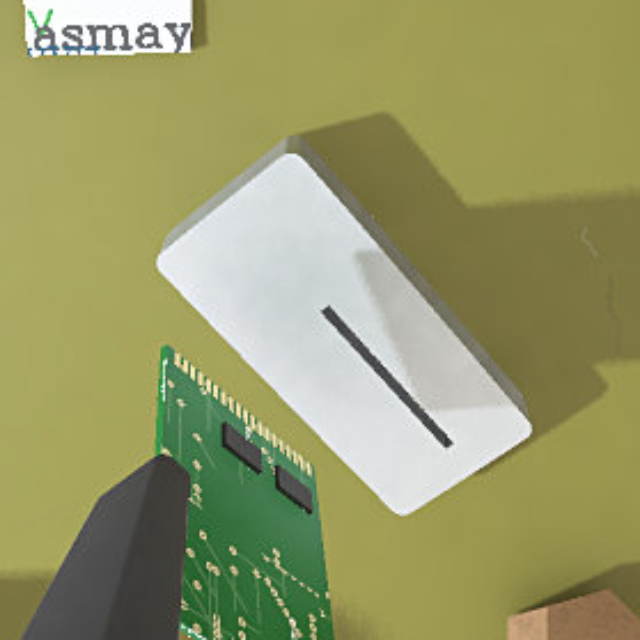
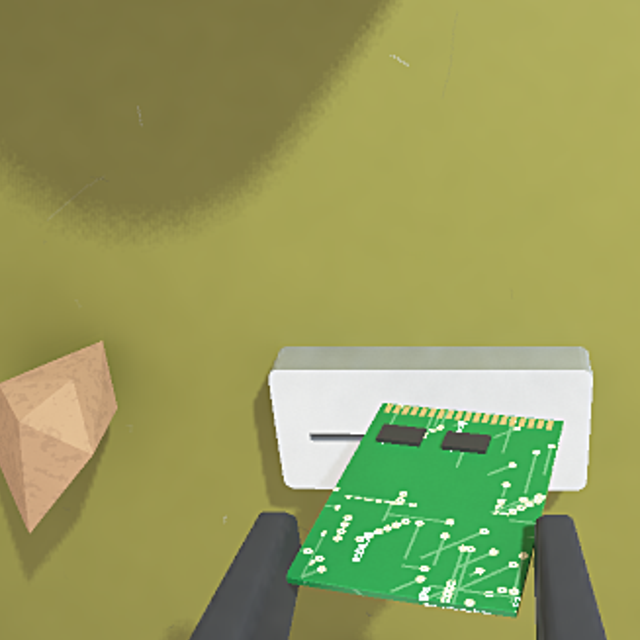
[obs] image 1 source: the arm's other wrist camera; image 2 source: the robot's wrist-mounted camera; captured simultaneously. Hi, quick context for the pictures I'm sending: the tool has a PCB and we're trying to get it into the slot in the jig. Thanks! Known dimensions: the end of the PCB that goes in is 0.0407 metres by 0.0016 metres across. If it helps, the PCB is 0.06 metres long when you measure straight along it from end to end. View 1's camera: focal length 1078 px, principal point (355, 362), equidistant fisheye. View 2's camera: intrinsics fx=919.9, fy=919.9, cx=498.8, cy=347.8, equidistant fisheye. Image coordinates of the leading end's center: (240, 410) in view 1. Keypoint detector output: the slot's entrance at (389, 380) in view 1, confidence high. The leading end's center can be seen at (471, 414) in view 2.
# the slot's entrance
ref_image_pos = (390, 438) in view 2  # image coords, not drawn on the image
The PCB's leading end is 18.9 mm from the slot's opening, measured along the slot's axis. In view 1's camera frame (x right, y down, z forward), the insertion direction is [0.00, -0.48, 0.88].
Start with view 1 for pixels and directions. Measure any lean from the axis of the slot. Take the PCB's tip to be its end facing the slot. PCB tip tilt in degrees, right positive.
-7

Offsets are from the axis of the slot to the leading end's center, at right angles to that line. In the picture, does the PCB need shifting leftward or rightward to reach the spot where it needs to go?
It needs shifting rightward.

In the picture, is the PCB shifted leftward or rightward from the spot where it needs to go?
It's shifted leftward.

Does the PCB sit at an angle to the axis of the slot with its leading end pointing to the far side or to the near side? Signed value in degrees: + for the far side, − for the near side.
-8

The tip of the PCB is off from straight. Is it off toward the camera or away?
toward

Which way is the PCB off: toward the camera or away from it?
Toward the camera, 2.4 mm.

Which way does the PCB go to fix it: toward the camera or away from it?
Away from the camera, 2.4 mm.
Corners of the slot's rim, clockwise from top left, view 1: (320, 311), (328, 305), (454, 443), (446, 449)
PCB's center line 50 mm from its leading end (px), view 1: (250, 620)
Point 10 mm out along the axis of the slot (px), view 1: (391, 405)
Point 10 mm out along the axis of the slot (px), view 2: (386, 461)
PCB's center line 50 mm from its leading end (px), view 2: (412, 561)
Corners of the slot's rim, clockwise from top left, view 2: (309, 433), (473, 434), (473, 442), (310, 440)
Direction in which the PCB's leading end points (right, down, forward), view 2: [0.19, -0.46, 0.87]
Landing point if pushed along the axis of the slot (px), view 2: (473, 371)
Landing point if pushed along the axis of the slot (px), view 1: (249, 361)

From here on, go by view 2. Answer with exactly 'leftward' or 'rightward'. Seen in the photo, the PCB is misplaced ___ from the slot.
rightward

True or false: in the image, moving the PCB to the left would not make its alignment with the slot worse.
True

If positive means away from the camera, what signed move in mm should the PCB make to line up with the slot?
+21.9 mm

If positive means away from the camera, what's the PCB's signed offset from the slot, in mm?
-21.9 mm
